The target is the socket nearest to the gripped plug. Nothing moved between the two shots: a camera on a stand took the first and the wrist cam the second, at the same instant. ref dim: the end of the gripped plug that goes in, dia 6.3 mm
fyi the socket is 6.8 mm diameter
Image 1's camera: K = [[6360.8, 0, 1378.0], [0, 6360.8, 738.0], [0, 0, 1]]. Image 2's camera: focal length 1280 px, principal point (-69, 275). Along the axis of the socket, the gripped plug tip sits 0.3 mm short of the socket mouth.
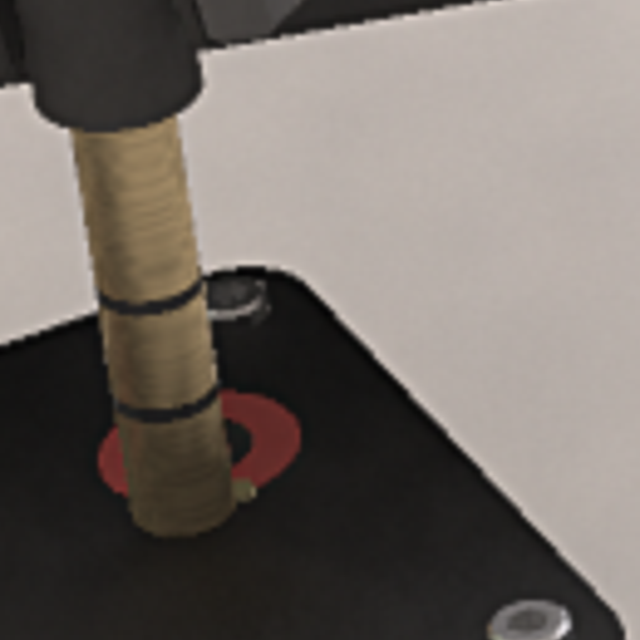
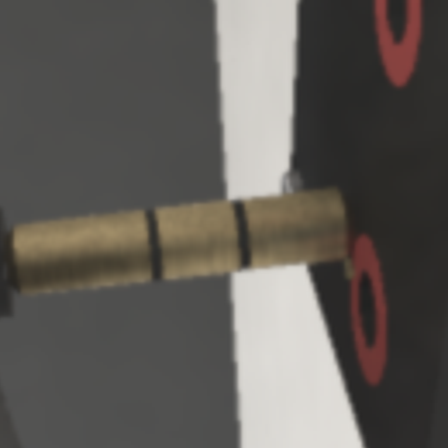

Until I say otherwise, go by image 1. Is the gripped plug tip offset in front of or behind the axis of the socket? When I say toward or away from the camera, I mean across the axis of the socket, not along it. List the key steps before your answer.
Image 1: tip at (186, 520), socket at (199, 448)
Image 2: tip at (350, 222), socket at (368, 309)
Let g be the gap along the axis, d the offset away from image 1's camera, and s the offset to the right in image 1
s ≈ -1.7 mm
In image 1 it looks -4.2 mm out along the axis: 0.84 g + 0.54 d = -4.2
In image 2 it looks -7.7 mm across the axis (down is positive): 0.82 d + 0.57 s = -7.7
Solving: g = 0.3 mm, d = -8.2 mm
So: In front
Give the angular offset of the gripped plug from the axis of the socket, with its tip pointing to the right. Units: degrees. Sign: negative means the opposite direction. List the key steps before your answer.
Tip at (186, 520)
30 mm back along its center line: (118, 91)
If it were straight, that would be at (103, 101)
The difference has a component of 17.0 px to the right
At about 17.26 px/mm, that's 17.0 / 17.26 = 1.0 mm
Its rear end leans asin(1.0 / 30) = 2° that way, so its tip points to the left
So: -2
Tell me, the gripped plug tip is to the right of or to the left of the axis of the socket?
Left
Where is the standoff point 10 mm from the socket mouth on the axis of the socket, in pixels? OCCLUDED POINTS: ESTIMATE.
(173, 314)
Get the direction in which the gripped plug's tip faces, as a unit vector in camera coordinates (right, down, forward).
[0.03, 0.82, 0.57]
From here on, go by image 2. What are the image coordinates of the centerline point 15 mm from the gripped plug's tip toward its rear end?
(175, 242)
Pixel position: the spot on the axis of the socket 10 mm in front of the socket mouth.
(246, 317)
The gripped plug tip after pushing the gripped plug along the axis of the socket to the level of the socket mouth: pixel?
(352, 222)
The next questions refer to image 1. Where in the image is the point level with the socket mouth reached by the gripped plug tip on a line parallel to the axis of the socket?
(186, 523)
